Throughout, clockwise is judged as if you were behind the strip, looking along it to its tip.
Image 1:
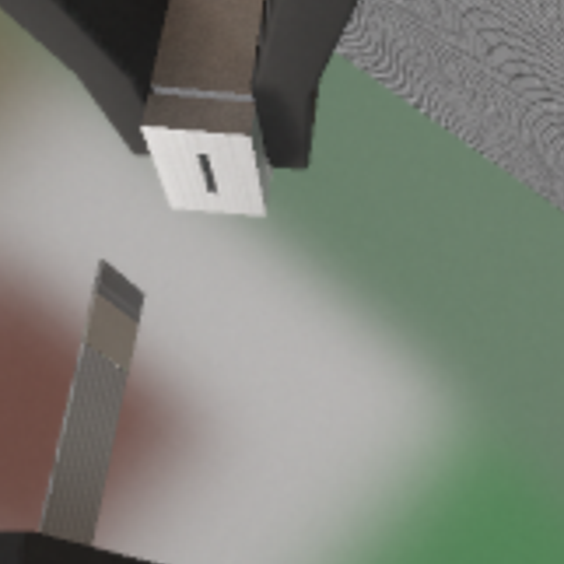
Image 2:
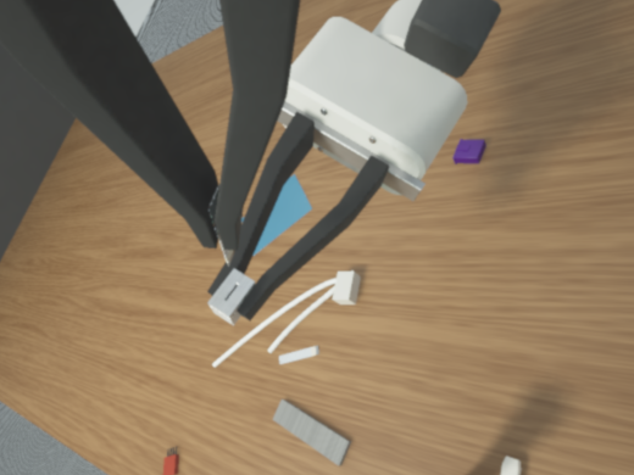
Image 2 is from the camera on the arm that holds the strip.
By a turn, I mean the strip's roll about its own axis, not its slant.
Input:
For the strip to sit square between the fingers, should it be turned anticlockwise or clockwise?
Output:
Anticlockwise
